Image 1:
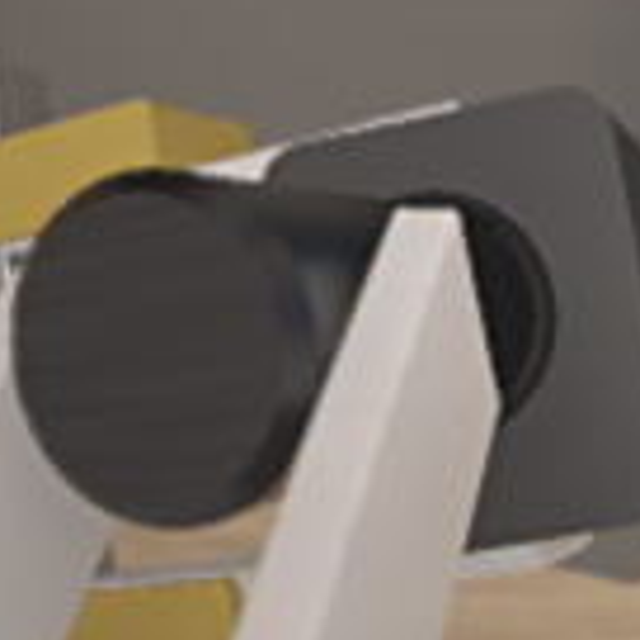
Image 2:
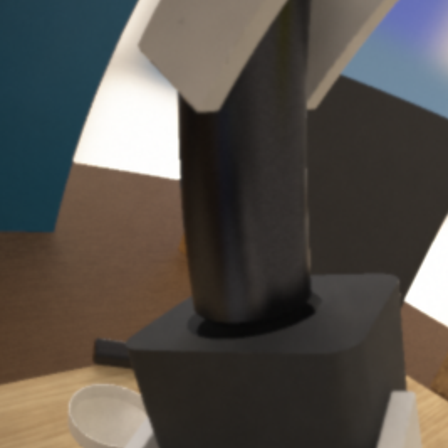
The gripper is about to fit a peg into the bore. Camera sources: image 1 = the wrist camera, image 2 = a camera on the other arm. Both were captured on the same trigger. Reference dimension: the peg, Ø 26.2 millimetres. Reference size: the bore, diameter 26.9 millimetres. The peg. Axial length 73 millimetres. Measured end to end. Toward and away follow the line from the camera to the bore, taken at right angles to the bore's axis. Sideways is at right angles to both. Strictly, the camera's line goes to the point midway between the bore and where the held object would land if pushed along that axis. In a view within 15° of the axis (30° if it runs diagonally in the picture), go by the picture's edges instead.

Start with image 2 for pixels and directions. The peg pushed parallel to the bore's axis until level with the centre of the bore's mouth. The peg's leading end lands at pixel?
[254, 310]

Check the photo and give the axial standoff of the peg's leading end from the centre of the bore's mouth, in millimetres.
0.8 mm

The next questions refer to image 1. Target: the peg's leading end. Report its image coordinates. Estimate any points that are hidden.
[433, 316]

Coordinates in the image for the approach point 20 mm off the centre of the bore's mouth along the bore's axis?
[381, 312]

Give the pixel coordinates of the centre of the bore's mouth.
[434, 317]

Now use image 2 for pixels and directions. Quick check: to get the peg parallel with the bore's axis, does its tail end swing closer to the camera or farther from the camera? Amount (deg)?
Farther, 3°

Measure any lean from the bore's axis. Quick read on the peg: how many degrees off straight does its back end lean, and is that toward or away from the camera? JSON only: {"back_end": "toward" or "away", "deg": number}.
{"back_end": "toward", "deg": 3}

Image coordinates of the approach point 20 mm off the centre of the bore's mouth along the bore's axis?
[241, 218]

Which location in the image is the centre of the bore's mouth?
[254, 310]

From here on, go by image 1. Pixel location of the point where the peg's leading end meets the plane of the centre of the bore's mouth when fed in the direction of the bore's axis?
[435, 316]

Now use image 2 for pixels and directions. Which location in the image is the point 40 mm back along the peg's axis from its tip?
[241, 114]

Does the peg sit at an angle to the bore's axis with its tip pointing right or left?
Left

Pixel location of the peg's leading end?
[253, 306]
